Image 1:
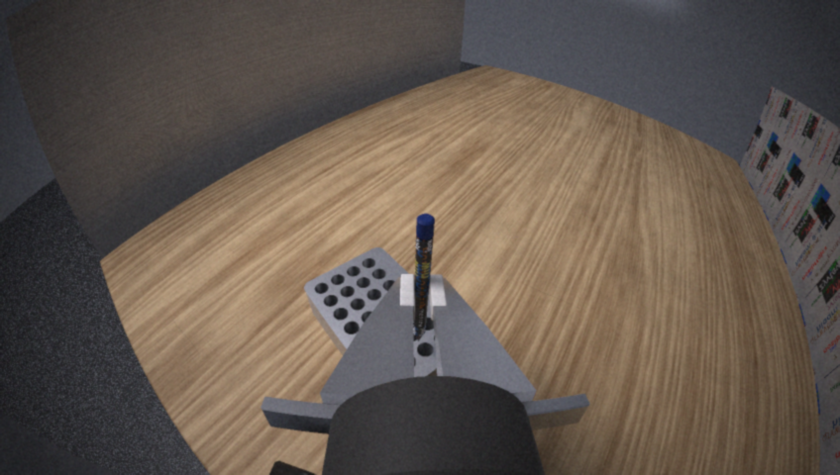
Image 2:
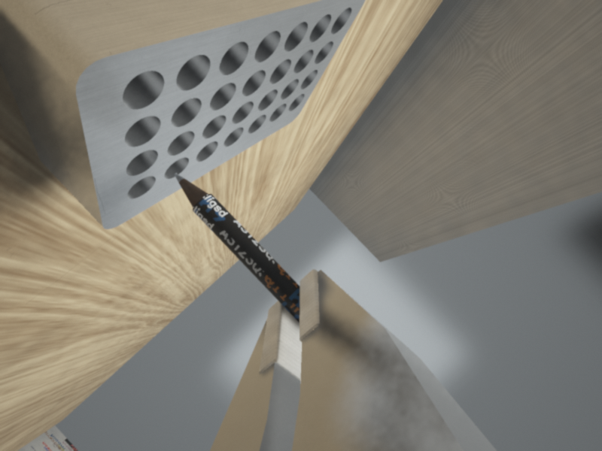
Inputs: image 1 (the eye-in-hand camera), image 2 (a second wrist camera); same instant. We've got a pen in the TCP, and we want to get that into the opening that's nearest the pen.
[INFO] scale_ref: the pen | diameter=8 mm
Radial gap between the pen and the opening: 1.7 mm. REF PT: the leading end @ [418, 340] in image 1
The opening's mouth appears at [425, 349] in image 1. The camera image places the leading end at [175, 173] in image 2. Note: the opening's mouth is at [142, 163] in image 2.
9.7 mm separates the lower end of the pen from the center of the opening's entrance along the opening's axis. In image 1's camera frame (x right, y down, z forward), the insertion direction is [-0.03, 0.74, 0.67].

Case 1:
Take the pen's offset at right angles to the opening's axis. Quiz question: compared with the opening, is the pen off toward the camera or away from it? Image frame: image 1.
Away from it
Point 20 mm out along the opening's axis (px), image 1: [426, 334]
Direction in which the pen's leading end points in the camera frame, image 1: [-0.03, 0.74, 0.67]
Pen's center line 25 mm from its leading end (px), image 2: [229, 230]
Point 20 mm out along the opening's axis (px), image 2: [185, 208]
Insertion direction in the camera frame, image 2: [-0.69, -0.72, 0.02]
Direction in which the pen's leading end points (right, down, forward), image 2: [-0.69, -0.72, 0.02]
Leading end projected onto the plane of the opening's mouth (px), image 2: [154, 152]
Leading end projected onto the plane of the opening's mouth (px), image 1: [418, 347]

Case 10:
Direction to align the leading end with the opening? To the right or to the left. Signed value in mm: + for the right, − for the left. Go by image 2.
-5.0

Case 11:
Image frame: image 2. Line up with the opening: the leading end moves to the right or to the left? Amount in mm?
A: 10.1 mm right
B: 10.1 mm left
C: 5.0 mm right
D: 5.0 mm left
D
